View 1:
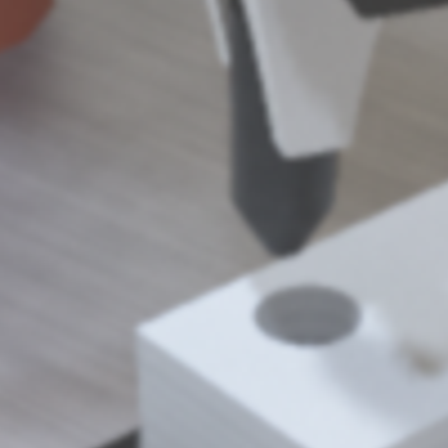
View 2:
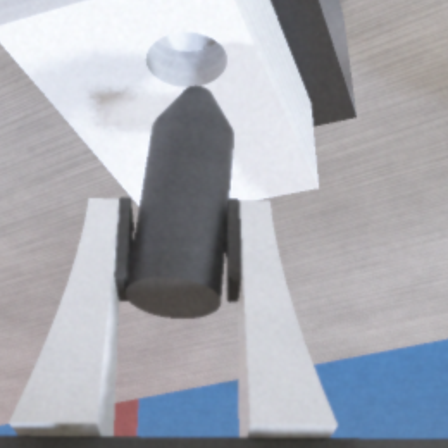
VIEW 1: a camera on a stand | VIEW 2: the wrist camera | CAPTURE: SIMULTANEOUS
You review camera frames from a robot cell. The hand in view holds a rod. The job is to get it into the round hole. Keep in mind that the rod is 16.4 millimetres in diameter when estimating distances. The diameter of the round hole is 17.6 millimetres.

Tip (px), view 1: (283, 246)
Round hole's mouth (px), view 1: (308, 315)
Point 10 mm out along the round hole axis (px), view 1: (307, 262)
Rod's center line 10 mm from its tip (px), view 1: (283, 195)
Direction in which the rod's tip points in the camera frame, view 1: [0.00, 0.74, 0.67]
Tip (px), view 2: (197, 96)
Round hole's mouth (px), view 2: (186, 60)
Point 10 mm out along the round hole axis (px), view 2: (186, 97)
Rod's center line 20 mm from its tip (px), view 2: (187, 177)
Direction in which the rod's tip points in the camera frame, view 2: [0.09, -0.84, 0.54]
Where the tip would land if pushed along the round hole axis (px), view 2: (197, 50)
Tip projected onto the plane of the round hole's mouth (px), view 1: (284, 311)

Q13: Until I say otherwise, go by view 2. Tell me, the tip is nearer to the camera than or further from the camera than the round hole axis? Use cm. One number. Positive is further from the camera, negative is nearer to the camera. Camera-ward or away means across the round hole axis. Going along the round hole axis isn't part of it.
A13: -0.31

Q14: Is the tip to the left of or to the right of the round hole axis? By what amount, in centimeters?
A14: Right, 0.23 cm

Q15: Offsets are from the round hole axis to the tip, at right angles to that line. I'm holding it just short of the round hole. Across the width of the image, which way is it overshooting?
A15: To the right.

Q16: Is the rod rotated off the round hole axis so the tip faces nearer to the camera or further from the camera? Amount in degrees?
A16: Further, 1°

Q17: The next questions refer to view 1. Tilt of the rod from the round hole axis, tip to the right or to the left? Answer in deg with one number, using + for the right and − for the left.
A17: -1
